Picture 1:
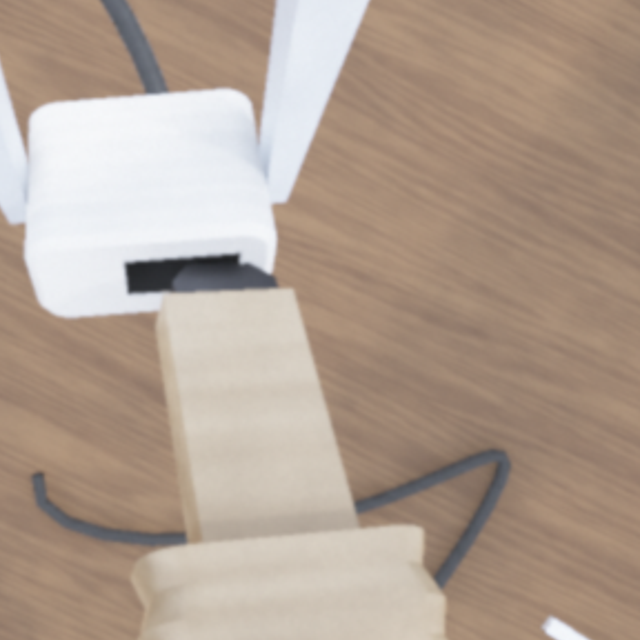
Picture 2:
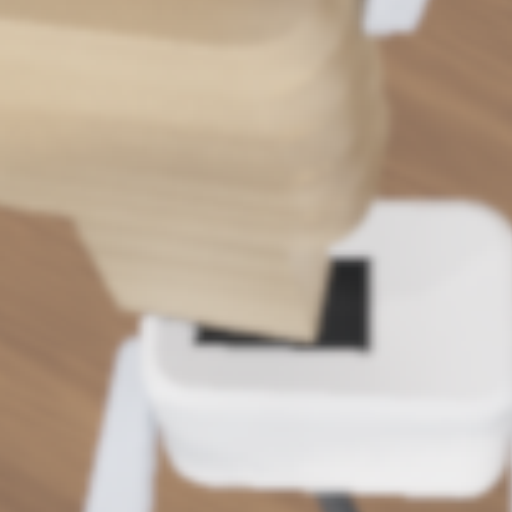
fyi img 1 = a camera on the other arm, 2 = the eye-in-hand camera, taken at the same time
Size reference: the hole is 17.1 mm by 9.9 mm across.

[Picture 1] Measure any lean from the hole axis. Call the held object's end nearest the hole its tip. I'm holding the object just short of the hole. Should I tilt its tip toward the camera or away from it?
Toward the camera.
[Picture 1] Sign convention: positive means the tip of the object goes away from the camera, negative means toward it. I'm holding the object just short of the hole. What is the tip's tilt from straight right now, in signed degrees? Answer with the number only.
2
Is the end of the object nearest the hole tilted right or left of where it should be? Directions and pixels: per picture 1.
left
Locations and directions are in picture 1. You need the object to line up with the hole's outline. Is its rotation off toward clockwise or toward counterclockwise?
It's off toward clockwise.
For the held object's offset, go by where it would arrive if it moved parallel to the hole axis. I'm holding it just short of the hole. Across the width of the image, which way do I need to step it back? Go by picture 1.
To the left.
